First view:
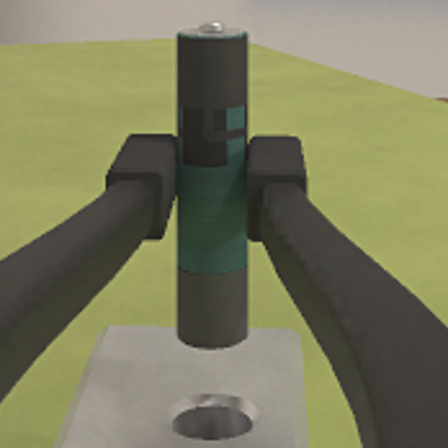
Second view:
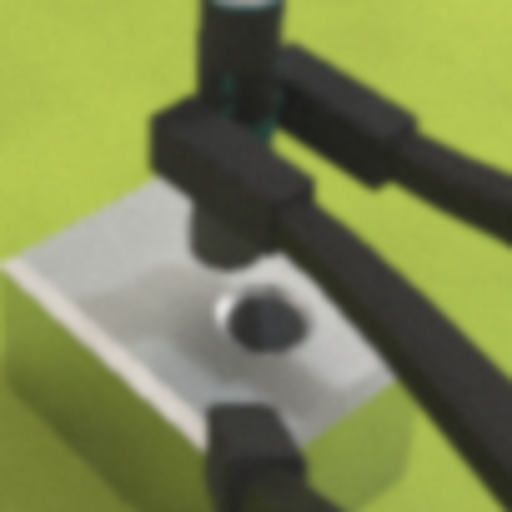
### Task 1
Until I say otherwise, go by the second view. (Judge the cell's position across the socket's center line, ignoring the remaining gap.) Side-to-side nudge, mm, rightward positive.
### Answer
6.0 mm
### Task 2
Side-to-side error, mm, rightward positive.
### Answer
-6.0 mm
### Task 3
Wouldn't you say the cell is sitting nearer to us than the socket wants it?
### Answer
No
